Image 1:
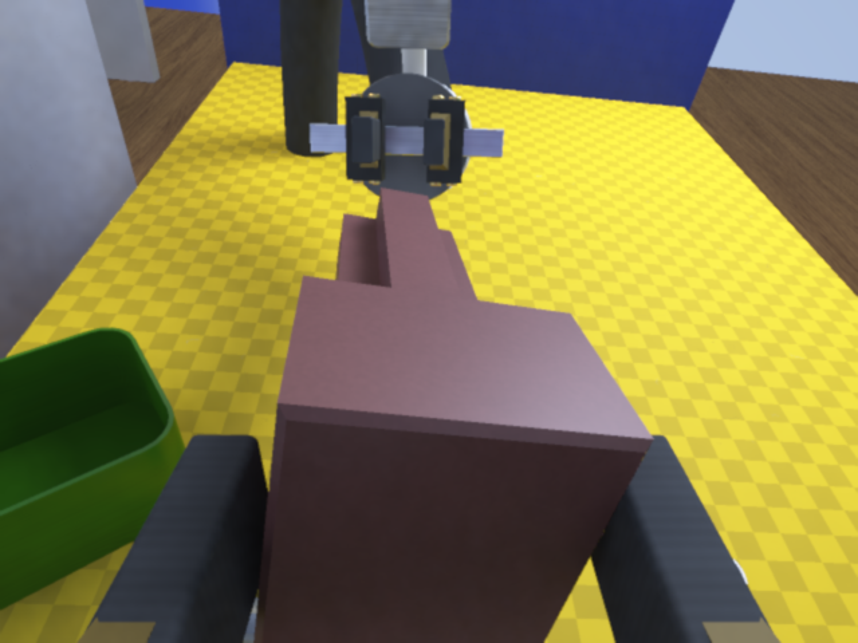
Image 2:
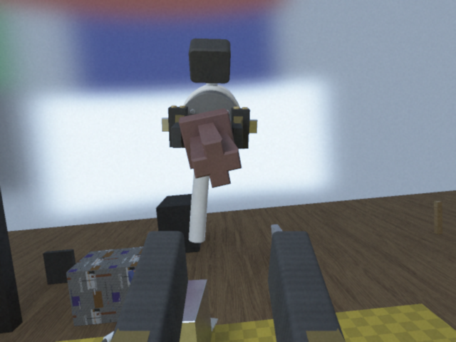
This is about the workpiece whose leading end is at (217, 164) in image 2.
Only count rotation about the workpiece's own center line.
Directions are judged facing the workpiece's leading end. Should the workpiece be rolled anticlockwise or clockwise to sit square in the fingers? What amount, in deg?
12° clockwise
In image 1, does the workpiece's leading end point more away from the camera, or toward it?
away
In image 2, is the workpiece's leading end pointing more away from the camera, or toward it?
toward
